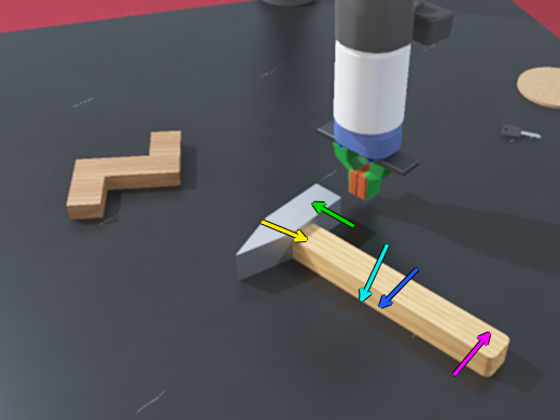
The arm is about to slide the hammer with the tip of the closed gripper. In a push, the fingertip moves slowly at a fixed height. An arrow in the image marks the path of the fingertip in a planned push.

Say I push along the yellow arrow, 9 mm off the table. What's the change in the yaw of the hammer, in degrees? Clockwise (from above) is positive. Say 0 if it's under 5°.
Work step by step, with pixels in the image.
The push goes from [262, 222] to [305, 239].
In the image, it goes mostly right.
The center of mass is at [303, 234].
The push's line passes through the center of mass.
Pushing right, through the center of mass, slides it with almost no turn.
Answer: 0
